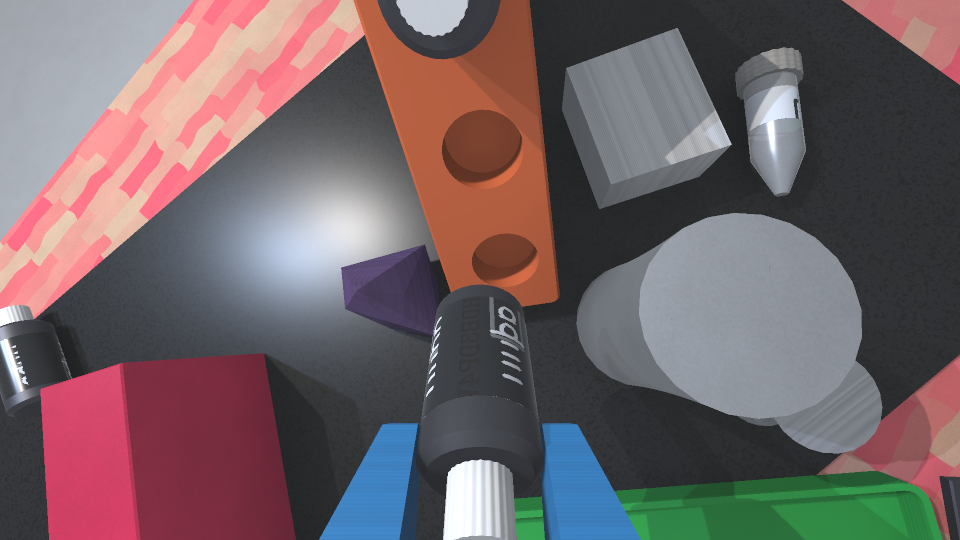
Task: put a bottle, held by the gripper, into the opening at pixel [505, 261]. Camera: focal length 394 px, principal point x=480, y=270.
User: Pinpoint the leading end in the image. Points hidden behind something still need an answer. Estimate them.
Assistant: x=480, y=314

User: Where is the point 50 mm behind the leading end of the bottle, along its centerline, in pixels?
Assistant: x=480, y=502

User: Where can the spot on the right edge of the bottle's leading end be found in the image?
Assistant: x=516, y=313

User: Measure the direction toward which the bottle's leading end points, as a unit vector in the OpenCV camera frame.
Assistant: [0.00, -0.58, 0.82]

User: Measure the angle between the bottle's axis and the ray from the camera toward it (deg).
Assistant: 42°

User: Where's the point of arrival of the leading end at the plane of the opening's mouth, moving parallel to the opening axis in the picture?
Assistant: x=479, y=228

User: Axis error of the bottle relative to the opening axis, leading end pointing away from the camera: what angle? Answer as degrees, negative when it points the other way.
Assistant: 3

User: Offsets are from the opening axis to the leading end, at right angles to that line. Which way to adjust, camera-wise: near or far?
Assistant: Far.

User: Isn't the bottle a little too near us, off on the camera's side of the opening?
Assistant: Yes
